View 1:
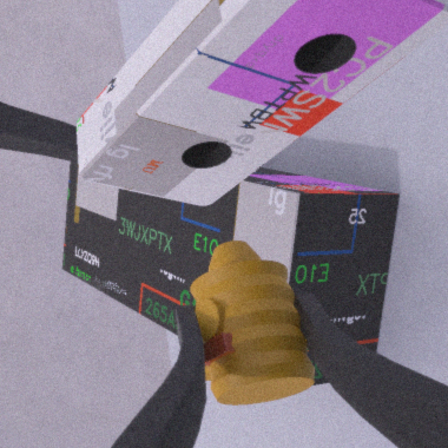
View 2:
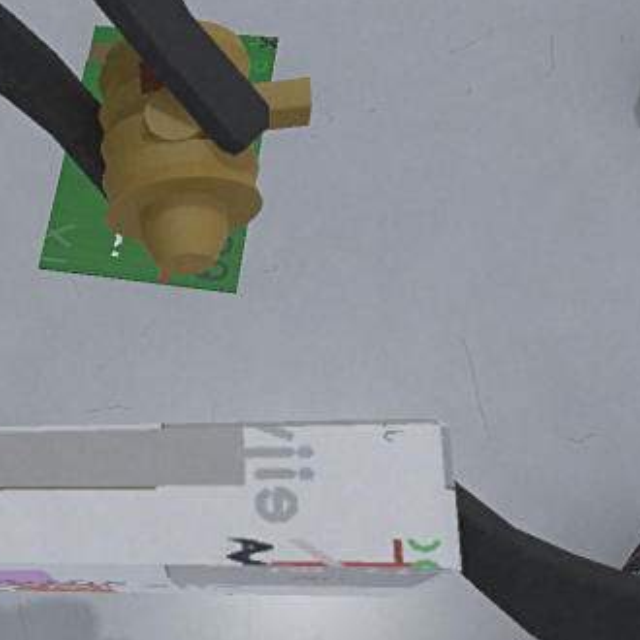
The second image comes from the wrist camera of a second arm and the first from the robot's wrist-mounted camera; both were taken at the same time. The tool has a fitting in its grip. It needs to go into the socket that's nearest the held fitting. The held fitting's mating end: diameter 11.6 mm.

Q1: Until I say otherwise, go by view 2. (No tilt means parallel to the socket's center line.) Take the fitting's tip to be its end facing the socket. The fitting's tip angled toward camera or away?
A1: toward
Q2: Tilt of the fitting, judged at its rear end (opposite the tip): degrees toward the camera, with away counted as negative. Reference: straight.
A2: -3°
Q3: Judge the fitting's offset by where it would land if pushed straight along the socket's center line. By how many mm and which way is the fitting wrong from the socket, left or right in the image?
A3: 4.4 mm left
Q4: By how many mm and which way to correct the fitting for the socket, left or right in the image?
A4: 4.4 mm right
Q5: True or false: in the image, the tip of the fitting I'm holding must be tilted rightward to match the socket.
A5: False
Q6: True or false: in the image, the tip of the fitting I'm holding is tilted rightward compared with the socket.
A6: True
